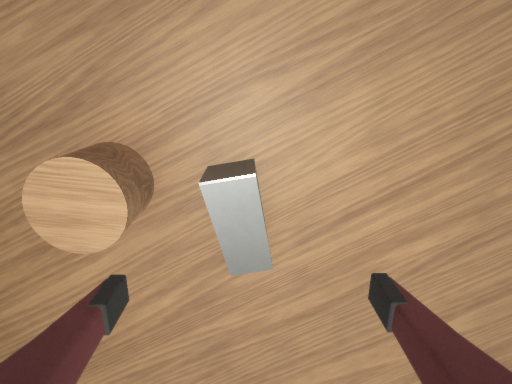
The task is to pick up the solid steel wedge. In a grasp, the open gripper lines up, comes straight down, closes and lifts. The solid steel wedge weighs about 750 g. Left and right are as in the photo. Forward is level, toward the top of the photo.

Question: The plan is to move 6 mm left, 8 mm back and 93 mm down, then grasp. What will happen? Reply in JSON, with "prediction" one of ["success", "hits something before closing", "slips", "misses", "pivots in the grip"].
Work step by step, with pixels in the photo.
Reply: Open fingertips: (169, 219) and (311, 219)
Their height above the table: 40 mm
Way in: clear.
Between the pads: nothing. They close 3 mm short of it.
Answer: {"prediction": "misses"}
